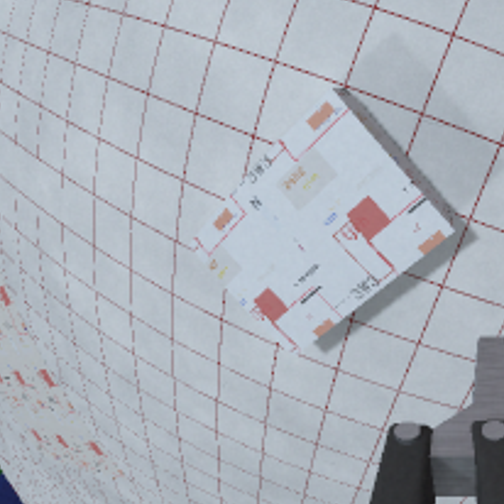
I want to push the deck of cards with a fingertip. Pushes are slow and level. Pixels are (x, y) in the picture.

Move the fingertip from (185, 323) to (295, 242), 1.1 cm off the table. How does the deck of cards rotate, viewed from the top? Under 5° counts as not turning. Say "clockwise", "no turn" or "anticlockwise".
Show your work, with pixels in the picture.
In the picture, it goes mostly right.
The center of mass is at (312, 231).
The push's line passes through the center of mass.
Pushing right, through the center of mass, slides it with almost no turn.
Answer: no turn
